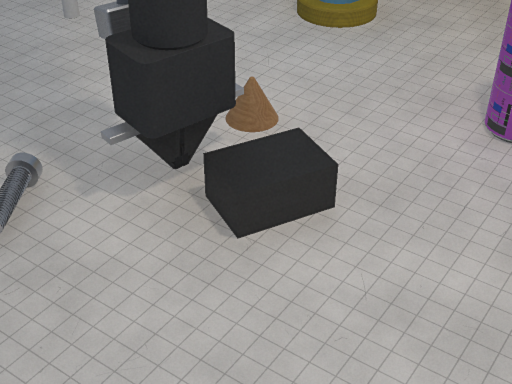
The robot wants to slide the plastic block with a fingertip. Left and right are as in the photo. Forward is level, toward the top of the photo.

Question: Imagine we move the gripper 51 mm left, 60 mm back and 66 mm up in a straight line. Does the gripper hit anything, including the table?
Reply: No.
